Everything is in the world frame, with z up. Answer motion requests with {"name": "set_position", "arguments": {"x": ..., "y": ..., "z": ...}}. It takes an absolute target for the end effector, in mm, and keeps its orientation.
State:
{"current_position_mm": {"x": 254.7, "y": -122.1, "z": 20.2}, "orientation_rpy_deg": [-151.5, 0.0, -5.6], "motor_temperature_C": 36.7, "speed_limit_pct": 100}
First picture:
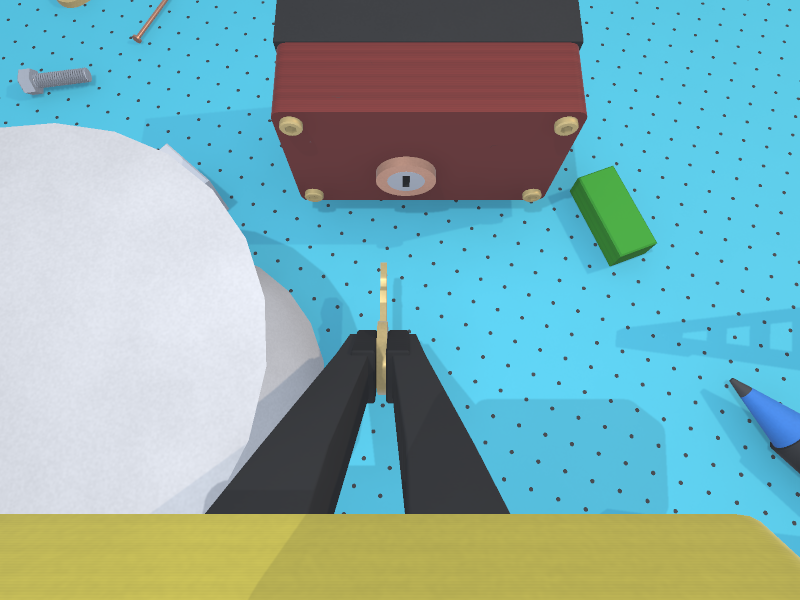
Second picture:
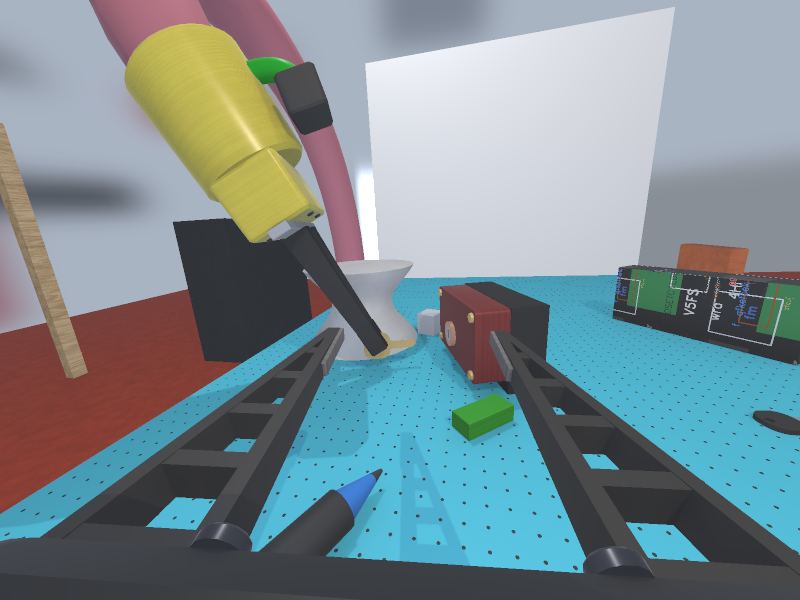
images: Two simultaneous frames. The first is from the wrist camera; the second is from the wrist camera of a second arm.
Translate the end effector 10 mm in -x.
{"name": "set_position", "arguments": {"x": 244.7, "y": -122.1, "z": 20.2}}
